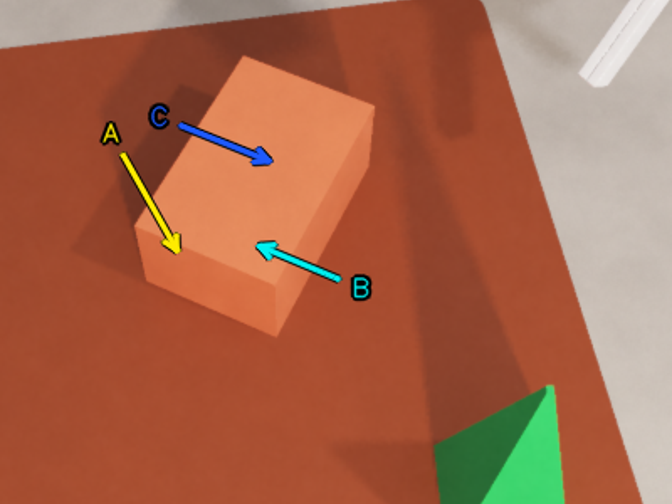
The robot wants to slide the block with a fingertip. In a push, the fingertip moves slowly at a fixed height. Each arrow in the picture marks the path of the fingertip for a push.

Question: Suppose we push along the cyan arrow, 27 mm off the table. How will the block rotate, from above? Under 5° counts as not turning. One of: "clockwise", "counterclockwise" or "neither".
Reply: clockwise
